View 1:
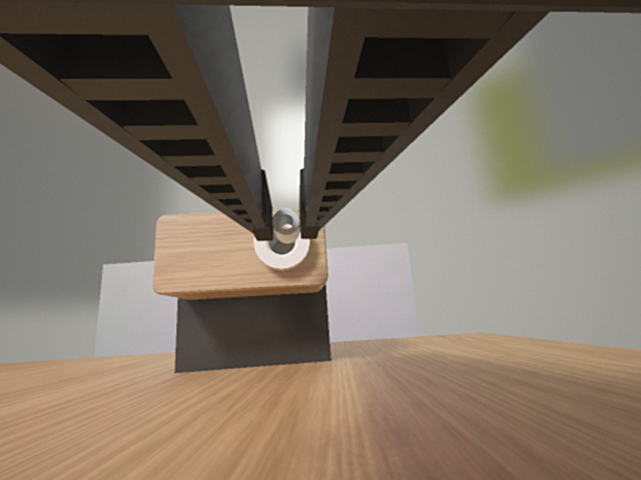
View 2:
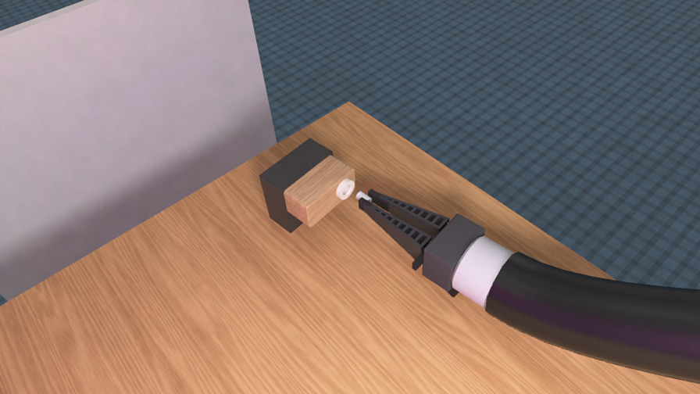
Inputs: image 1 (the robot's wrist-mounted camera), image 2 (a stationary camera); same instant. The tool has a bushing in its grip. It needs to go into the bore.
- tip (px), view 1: (287, 231)
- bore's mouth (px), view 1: (281, 240)
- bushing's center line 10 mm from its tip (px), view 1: (286, 225)
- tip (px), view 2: (358, 194)
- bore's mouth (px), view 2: (347, 190)
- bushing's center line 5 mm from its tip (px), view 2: (361, 196)
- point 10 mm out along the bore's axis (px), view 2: (353, 194)
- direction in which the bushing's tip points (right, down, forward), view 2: [-0.73, -0.51, 0.45]
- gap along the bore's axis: 17 mm
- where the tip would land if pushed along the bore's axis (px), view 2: (349, 188)
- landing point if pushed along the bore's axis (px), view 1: (288, 240)
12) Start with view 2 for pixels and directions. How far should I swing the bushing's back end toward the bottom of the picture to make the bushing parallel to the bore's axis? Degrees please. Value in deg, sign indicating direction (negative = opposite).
-2
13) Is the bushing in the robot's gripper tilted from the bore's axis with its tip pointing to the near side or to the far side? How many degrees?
1 degree to the near side
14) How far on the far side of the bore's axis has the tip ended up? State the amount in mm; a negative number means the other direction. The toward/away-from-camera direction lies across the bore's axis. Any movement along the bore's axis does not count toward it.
2
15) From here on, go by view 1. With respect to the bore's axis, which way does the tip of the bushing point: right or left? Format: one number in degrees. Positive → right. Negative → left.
0
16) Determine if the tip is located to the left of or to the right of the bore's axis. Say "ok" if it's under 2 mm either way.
right
